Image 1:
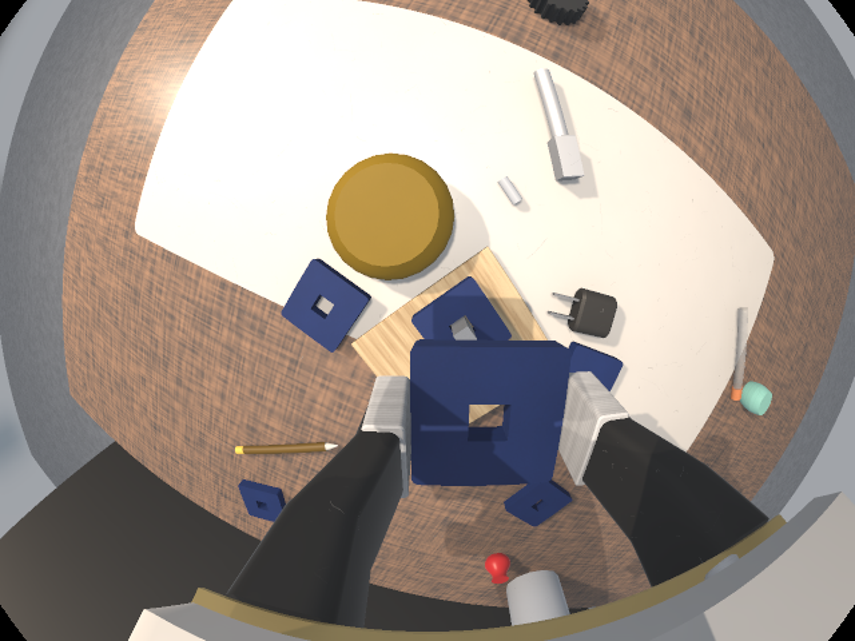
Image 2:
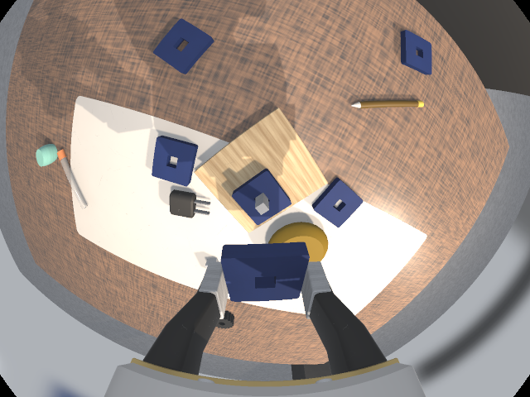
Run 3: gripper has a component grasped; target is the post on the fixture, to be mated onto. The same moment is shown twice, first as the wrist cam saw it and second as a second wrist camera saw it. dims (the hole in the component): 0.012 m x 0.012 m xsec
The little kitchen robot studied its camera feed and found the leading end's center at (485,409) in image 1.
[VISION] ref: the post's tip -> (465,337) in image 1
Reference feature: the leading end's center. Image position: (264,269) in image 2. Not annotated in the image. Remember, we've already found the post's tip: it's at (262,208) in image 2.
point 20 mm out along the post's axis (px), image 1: (468,349)
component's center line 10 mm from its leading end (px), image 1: (489,423)
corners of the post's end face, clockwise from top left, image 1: (453,336), (467,326), (477,339), (462,349)
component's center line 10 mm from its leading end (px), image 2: (265,282)
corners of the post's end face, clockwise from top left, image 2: (255,208), (263,202), (269,209), (261,215)
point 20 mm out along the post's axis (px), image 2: (262,220)
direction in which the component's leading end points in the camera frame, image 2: [-0.06, -0.53, 0.85]
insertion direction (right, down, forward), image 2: [-0.03, -0.43, 0.90]
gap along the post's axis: 78.6 mm
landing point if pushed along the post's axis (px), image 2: (262,208)
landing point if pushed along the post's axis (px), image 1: (464,338)

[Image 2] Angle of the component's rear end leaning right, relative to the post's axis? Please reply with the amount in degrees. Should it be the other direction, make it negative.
2

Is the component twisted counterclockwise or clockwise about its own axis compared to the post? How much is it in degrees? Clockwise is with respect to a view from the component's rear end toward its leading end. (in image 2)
clockwise, 36 degrees

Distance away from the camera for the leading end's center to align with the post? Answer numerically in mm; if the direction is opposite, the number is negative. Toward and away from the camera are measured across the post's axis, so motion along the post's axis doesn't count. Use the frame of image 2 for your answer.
0.3

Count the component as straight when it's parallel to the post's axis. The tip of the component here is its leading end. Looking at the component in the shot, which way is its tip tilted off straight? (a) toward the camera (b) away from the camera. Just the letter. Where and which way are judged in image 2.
a

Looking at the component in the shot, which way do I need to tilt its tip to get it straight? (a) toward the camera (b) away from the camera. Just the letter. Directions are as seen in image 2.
b
